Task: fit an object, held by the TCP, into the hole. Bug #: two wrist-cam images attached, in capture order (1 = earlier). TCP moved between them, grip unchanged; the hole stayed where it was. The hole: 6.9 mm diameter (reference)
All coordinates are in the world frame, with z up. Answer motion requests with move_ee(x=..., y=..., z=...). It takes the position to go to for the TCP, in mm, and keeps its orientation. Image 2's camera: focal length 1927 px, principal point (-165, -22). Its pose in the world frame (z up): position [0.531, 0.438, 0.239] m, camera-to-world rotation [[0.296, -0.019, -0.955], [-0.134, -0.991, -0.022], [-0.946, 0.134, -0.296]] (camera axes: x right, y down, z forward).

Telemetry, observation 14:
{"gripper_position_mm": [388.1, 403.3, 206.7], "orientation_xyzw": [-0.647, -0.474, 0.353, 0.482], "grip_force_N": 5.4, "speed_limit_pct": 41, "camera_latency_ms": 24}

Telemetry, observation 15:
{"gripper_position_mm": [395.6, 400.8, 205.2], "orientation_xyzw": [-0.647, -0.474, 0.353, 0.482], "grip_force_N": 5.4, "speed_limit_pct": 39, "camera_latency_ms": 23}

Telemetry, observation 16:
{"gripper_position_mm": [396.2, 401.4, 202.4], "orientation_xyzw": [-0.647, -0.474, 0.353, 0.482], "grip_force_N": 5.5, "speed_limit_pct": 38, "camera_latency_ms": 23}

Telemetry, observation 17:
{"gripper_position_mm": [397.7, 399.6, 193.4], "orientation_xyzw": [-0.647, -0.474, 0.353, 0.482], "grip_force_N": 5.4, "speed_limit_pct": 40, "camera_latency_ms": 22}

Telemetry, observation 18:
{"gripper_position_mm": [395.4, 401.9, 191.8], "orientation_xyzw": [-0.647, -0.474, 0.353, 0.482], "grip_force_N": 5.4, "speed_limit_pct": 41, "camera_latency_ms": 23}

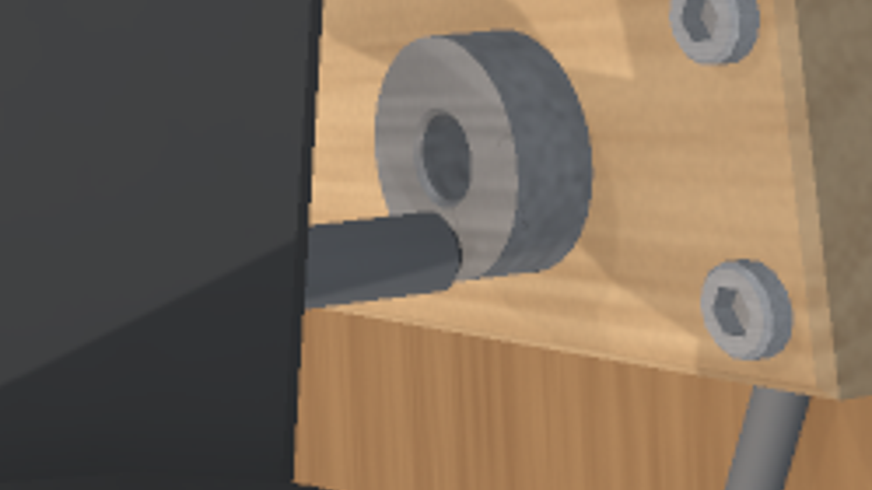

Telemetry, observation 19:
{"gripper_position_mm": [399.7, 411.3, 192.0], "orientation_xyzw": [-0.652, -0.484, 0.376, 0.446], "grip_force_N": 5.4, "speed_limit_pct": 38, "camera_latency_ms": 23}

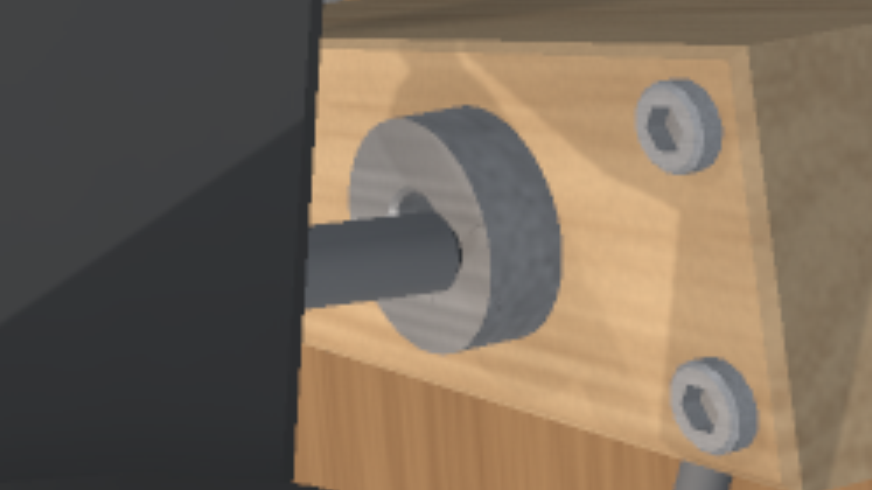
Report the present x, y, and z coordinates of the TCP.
[399.7, 411.3, 192.0]
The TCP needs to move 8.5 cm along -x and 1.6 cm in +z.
move_ee(x=314.7, y=411.3, z=208.0)
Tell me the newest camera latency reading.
23 ms
